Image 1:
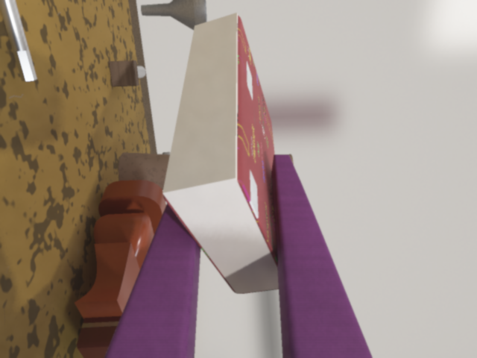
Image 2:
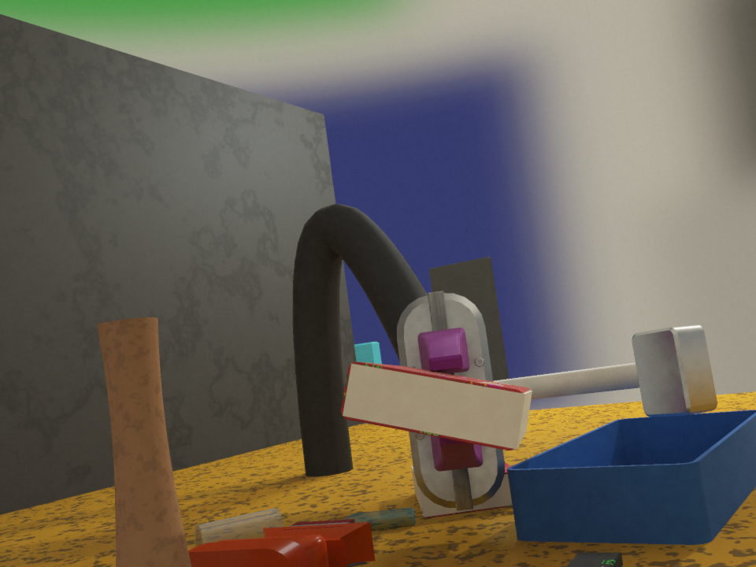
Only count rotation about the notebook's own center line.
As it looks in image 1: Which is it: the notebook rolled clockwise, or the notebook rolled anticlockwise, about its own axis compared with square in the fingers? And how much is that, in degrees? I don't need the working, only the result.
17° anticlockwise
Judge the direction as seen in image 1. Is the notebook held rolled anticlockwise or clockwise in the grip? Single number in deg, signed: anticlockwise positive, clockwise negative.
+17
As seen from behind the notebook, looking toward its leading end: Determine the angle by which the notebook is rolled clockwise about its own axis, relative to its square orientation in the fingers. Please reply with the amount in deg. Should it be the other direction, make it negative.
-17
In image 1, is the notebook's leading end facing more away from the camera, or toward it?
Away
